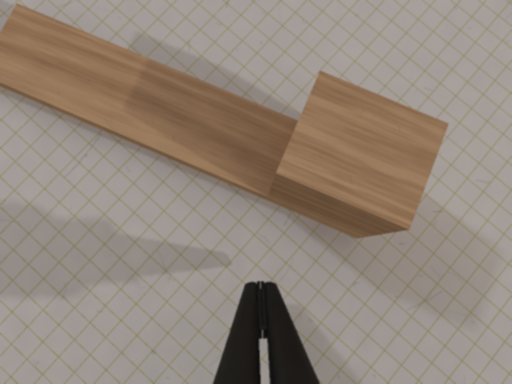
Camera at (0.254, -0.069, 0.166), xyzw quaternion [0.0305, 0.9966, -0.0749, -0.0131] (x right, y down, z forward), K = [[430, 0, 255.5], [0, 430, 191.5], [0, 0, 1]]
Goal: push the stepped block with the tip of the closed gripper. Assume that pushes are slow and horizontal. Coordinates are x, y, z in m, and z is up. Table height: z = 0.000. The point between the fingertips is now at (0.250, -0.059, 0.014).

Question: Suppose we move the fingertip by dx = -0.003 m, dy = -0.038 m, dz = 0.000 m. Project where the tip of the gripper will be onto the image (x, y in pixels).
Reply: (263, 176)

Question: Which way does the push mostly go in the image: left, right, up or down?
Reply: up

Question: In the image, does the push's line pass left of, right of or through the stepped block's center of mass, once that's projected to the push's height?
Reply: Through it

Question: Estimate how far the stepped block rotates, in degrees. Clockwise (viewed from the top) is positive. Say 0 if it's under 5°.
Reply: 0

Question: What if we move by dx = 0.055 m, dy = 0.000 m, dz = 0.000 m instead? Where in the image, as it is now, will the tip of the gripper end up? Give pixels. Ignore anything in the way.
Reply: (100, 296)
